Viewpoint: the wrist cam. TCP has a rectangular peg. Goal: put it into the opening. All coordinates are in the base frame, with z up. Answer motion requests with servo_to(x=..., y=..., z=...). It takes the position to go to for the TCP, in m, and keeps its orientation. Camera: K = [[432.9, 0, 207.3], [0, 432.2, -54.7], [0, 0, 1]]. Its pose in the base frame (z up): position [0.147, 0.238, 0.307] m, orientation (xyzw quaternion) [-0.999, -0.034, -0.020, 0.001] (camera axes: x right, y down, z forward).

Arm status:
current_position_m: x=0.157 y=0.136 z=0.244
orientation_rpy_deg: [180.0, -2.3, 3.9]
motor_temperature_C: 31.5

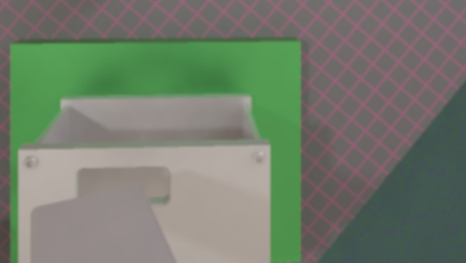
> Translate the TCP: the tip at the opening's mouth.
servo_to(x=0.165, y=0.127, z=0.209)
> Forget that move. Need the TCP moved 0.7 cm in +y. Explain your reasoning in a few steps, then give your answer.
Now at x=0.157 y=0.136 z=0.244
Move by x=0.000 y=0.007 z=0.000
x: 0.157 + 0.000 = 0.157
y: 0.136 + 0.007 = 0.143
z: 0.244 + 0.000 = 0.244
Answer: servo_to(x=0.157, y=0.143, z=0.244)
